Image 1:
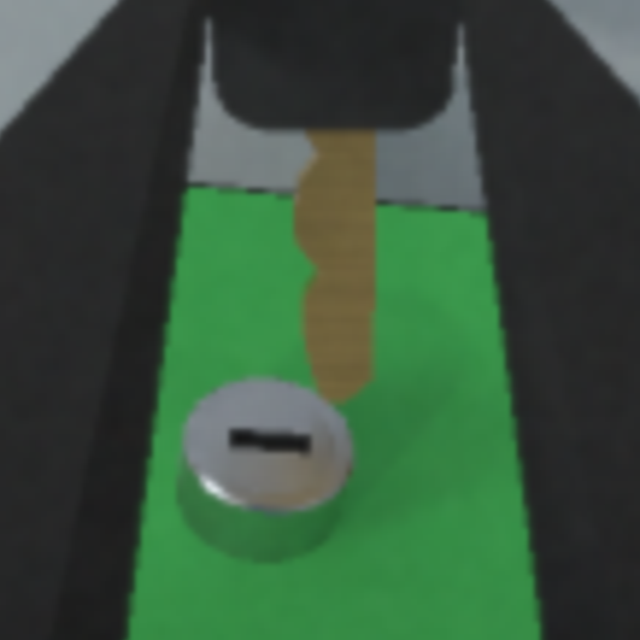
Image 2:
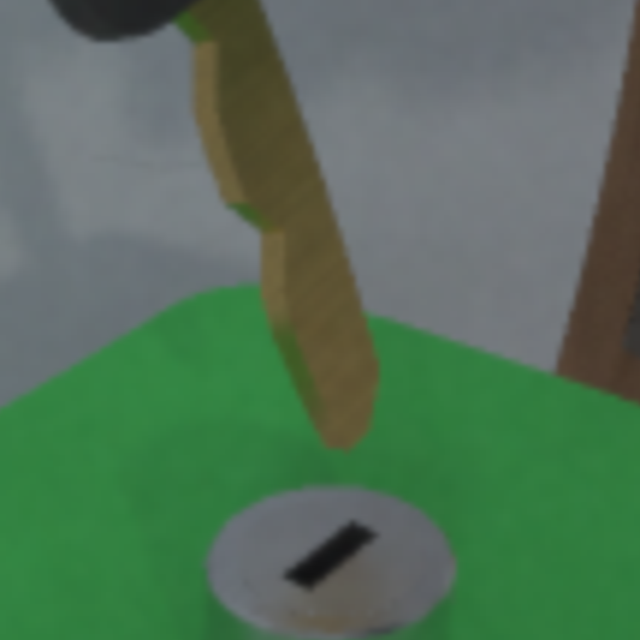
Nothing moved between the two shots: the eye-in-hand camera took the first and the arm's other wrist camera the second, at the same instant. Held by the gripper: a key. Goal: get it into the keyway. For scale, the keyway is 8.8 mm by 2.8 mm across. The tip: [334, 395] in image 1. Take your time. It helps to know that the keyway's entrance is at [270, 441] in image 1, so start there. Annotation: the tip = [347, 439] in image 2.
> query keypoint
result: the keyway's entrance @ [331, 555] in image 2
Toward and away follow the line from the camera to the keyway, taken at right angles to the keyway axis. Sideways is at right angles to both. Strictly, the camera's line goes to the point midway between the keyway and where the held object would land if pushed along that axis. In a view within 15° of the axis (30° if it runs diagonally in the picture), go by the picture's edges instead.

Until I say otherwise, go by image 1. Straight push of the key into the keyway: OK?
Not yet. Swing the key's tail end 11 degrees to the right and 13 degrees nearer to the camera, pivoting on its tip. Roll it 3 degrees anticlockwise, as seen from its tail end. Move the key 6 mm to the left and 5 mm nearer to the camera. Then guide it straight in.
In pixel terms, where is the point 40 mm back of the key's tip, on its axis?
[334, 61]
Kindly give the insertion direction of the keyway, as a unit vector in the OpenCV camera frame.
[-0.15, 0.82, 0.55]
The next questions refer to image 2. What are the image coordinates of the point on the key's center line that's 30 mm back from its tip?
[217, 33]
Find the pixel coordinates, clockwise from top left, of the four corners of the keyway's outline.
[279, 577], [351, 521], [380, 534], [309, 591]
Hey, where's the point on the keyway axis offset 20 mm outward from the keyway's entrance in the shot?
[338, 276]
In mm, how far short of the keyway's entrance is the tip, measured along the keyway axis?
5 mm
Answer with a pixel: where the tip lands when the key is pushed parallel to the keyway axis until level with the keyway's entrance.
[344, 499]
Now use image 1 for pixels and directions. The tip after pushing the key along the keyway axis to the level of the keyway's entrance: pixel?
[327, 421]
